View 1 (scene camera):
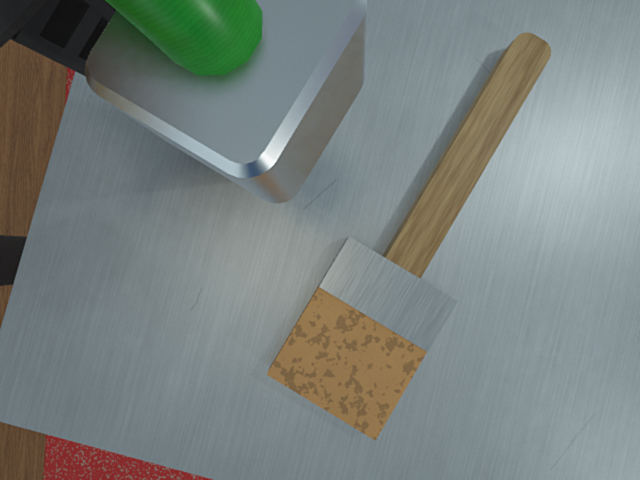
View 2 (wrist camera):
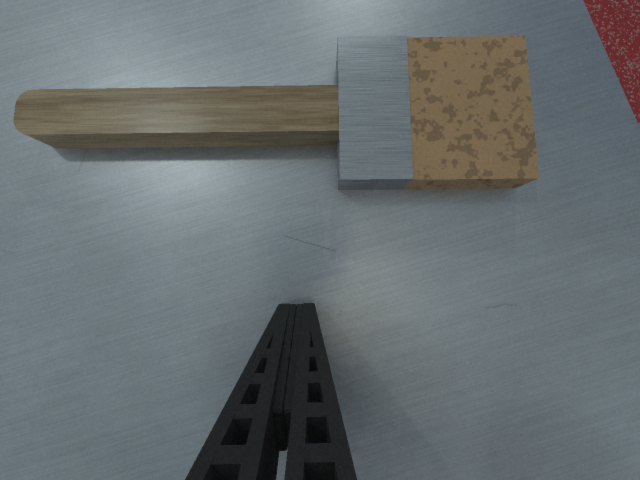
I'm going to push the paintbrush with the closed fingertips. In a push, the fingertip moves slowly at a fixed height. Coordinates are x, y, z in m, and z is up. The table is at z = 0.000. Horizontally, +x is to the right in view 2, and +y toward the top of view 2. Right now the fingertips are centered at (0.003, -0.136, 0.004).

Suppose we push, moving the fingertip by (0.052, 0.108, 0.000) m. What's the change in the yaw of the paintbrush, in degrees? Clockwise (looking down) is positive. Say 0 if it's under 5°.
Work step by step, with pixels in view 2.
The push goes from (297, 319) to (427, 48).
In view 2, it goes mostly up.
The center of mass is at (334, 116).
The push's line passes right of the center of mass.
Pushing up, right of the center of mass, turns it counterclockwise.
Answer: -30

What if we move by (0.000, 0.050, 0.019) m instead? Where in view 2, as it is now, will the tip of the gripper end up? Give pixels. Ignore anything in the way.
(293, 168)

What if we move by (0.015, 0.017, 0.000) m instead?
(338, 272)
